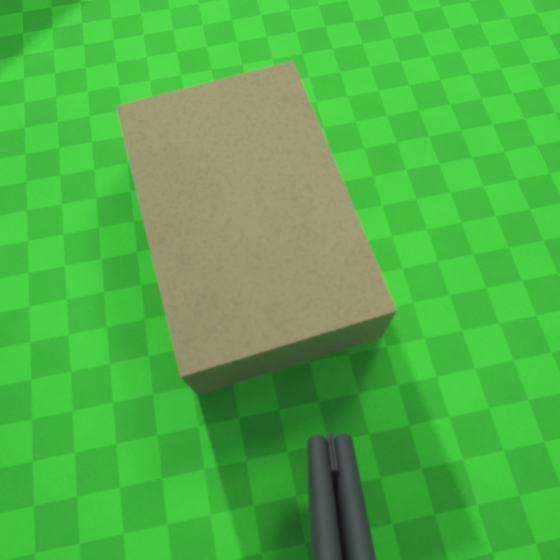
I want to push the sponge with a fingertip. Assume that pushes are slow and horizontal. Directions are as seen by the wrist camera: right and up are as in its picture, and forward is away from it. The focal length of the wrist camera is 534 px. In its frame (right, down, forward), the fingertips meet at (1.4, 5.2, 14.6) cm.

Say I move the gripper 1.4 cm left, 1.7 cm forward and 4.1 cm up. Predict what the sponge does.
It slides along with almost no turn.
